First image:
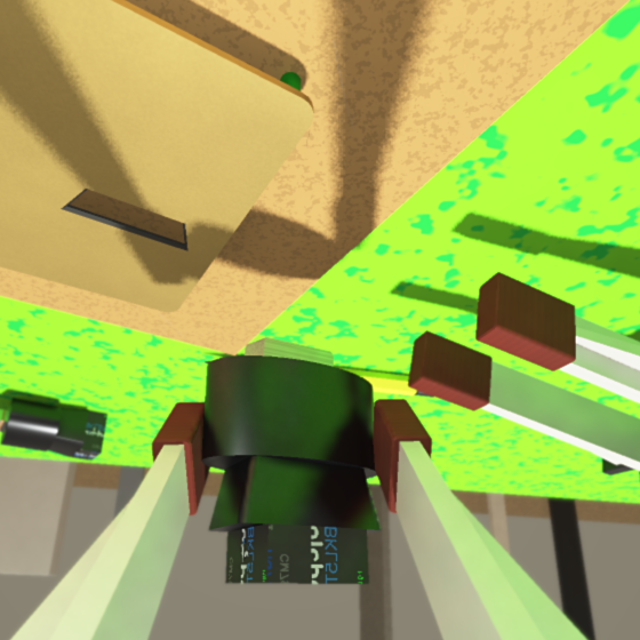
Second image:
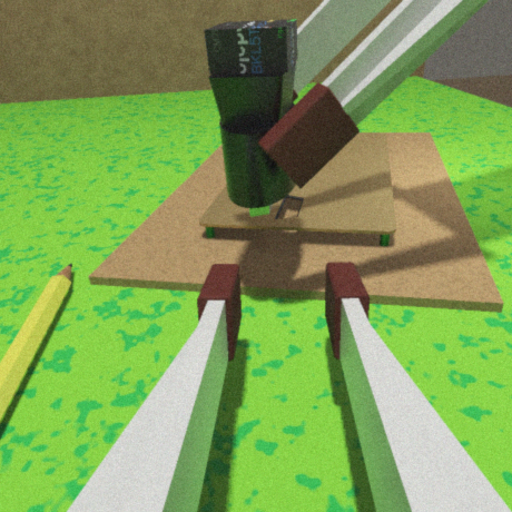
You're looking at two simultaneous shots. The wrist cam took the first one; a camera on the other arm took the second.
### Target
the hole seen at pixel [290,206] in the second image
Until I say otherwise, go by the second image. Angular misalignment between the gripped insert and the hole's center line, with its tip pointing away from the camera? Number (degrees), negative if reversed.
2

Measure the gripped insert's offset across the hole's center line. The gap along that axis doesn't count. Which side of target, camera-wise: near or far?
Near.

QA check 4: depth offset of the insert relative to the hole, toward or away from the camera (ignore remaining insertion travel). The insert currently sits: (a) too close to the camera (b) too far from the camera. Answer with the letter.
a

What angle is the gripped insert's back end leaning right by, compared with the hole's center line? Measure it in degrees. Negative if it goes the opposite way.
0

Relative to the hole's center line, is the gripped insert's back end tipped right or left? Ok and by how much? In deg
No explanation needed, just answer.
0 deg

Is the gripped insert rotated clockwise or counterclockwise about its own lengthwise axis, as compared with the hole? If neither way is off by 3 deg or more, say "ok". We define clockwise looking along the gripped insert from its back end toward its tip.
ok

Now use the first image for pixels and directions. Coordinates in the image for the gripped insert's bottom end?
(294, 348)

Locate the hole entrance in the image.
(132, 219)

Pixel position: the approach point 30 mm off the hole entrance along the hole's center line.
(117, 308)

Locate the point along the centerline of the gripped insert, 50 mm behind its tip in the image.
(294, 502)

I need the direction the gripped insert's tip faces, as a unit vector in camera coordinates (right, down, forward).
[0.00, -0.95, 0.33]

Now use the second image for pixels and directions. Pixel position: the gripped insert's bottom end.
(265, 202)

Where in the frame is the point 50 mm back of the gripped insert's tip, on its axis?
(257, 87)

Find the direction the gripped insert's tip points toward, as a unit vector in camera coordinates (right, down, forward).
[0.05, 0.84, 0.53]

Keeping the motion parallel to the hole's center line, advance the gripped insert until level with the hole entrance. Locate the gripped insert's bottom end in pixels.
(268, 252)

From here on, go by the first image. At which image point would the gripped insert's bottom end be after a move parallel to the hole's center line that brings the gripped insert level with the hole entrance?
(296, 279)

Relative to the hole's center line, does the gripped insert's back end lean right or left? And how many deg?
right, 2 deg

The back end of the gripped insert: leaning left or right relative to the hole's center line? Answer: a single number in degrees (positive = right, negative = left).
2

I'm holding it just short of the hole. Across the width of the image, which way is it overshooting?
To the right.
